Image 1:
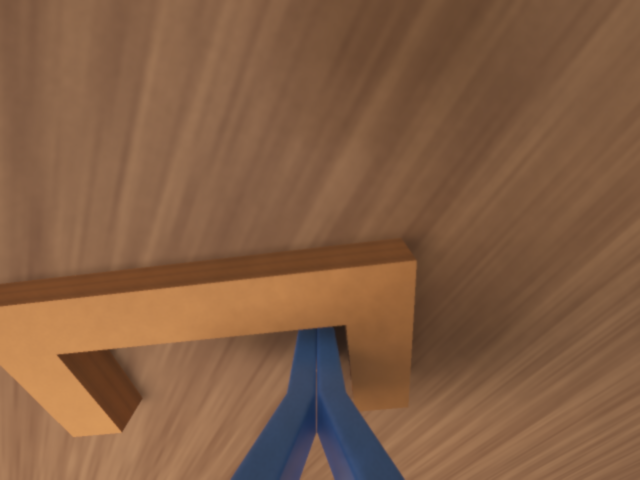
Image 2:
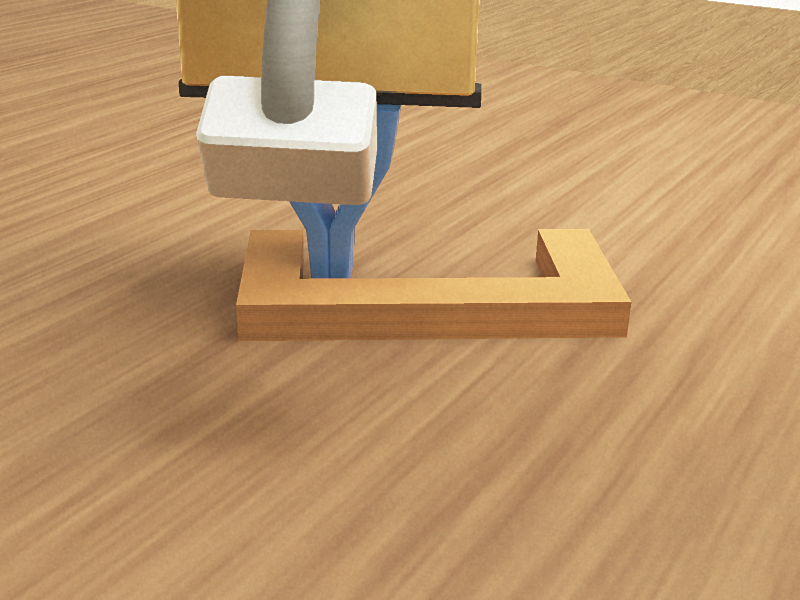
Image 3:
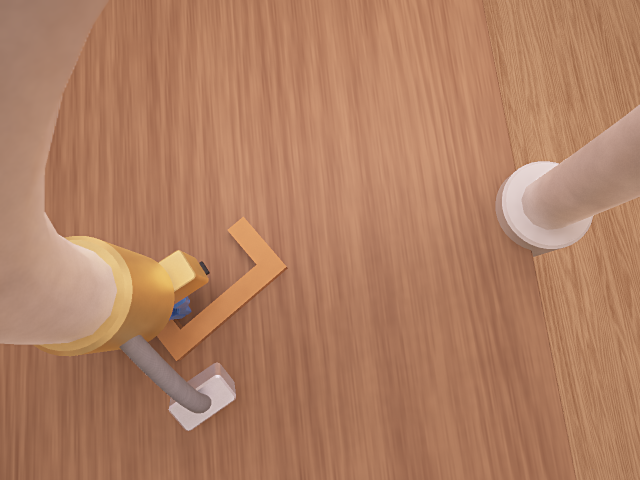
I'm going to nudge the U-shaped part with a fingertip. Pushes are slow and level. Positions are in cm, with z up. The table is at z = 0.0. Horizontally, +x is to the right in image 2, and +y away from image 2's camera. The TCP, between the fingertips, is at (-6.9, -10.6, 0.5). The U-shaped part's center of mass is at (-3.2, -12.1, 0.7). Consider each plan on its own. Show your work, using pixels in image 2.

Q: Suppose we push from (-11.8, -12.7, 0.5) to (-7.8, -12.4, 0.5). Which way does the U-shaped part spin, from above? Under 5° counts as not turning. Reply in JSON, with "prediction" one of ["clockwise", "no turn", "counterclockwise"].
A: Center of mass: (429, 291)
Path: (194, 299) to (306, 298)
Looking along the push, its line passes 0.1 cm right of the center of mass.
That leaves almost no lever to turn it.
Answer: {"prediction": "no turn"}

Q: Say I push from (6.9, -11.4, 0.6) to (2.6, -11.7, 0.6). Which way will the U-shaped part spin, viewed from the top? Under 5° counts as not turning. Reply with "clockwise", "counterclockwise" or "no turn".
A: Center of mass: (429, 291)
Path: (699, 292) to (585, 293)
Looking along the push, its line passes 0.1 cm right of the center of mass.
That leaves almost no lever to turn it.
Answer: no turn

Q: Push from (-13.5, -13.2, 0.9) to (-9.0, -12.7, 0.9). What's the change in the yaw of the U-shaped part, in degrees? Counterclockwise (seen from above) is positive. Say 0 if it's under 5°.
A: Center of mass: (429, 291)
Path: (142, 296) to (271, 292)
The line of the push goes through the center of mass.
That leaves almost no lever to turn it.
Answer: 0
